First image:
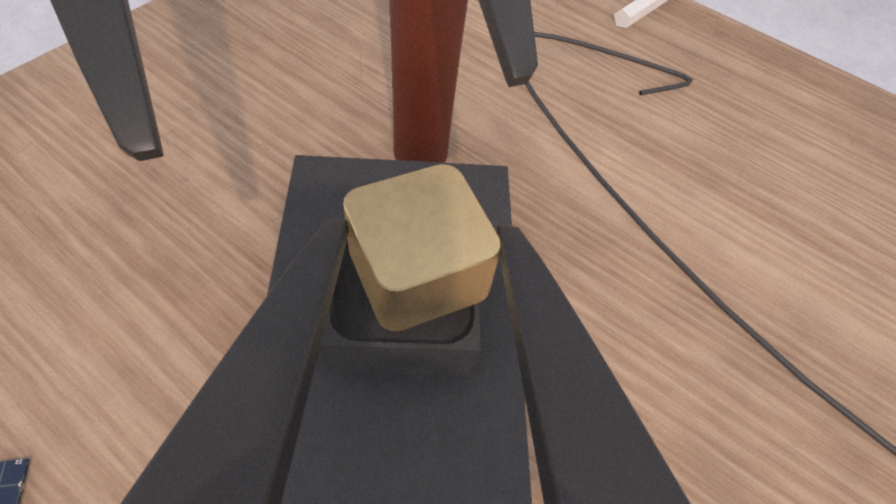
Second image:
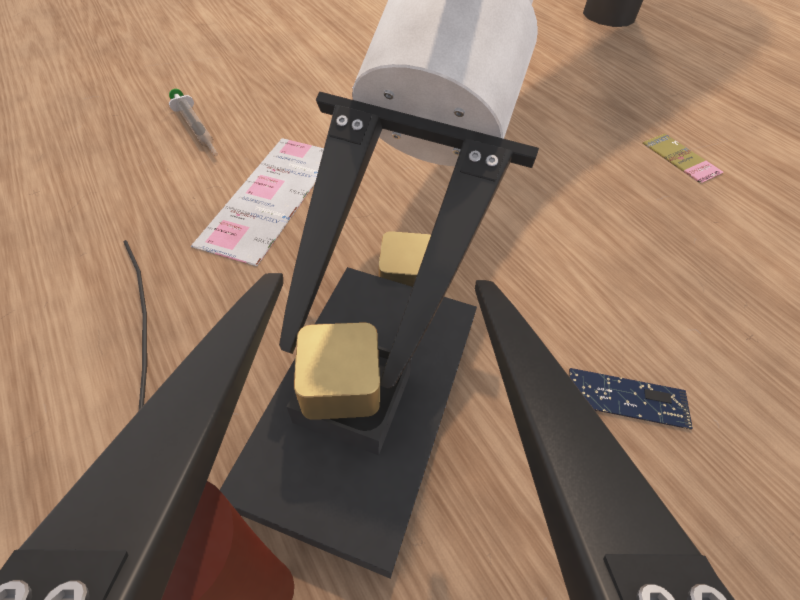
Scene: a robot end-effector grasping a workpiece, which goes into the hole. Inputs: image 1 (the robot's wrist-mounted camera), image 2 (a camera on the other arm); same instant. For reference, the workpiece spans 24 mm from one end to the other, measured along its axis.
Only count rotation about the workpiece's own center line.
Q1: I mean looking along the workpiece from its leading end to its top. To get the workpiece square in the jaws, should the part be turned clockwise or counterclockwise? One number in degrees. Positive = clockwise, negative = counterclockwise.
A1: -24
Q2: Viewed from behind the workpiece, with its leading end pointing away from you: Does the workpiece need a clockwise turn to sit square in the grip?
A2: yes
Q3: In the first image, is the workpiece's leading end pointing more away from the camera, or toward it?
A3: away
